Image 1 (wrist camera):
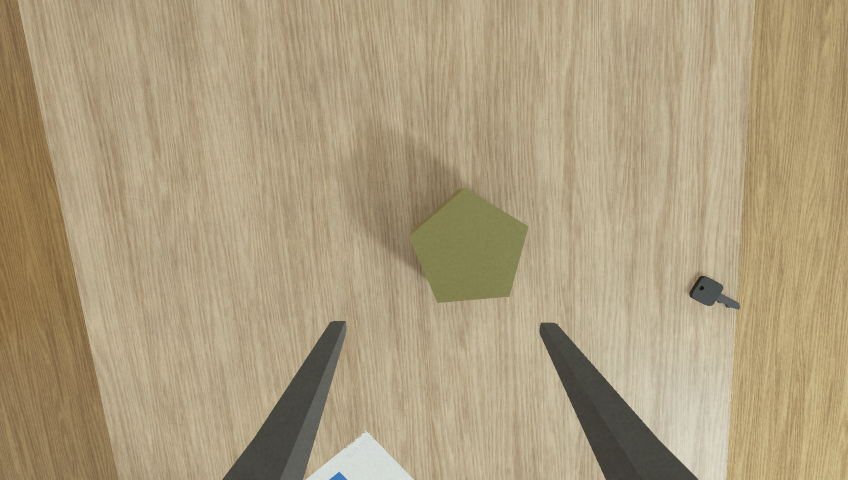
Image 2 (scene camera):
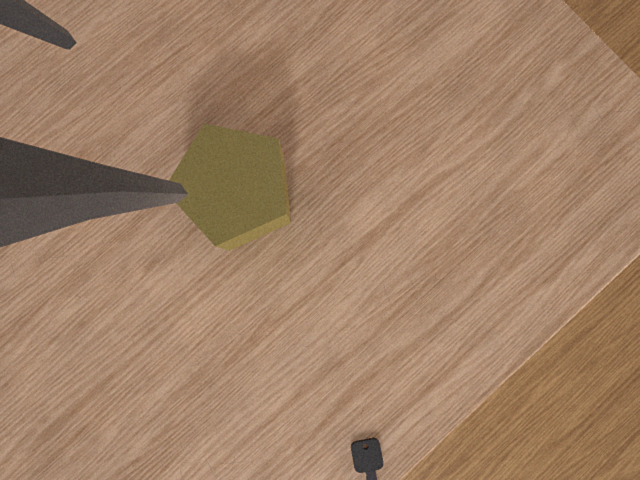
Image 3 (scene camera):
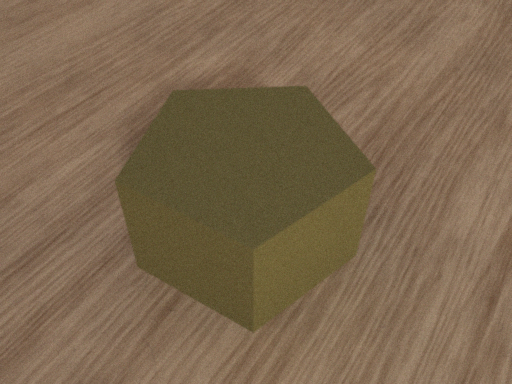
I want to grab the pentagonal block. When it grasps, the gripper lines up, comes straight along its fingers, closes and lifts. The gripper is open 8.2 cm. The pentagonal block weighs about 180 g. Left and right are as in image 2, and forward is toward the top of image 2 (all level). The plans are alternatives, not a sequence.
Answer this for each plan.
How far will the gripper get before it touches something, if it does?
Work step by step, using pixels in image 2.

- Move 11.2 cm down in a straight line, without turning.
Path of the gripper's tip: (124, 115) to (195, 176)
Height above the table: 13.5 cm to 2.3 cm
After 9.1 cm, a finger hits the pentagonal block at (224, 225).
Answer: About 9.1 cm

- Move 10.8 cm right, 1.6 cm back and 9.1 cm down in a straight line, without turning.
Path of the gripper's tip: (124, 115) to (349, 192)
Height above the table: 13.5 cm to 4.5 cm
Nothing is in the way.
Answer: All the way

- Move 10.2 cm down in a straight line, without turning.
Path of the gripper's tip: (124, 115) to (191, 172)
Height above the table: 13.5 cm to 3.4 cm
After 9.1 cm, a finger hits the pentagonal block at (224, 225).
Answer: About 9.1 cm

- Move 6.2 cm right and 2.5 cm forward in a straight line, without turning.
Path of the gripper's tip: (124, 115) to (264, 62)
Height above the table: 13.5 cm to 13.5 cm
Nothing is in the way.
Answer: All the way

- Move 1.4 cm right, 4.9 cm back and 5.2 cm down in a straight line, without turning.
Path of the gripper's tip: (124, 115) to (187, 236)
Height above the table: 13.5 cm to 8.3 cm
Nothing is in the way.
Answer: All the way
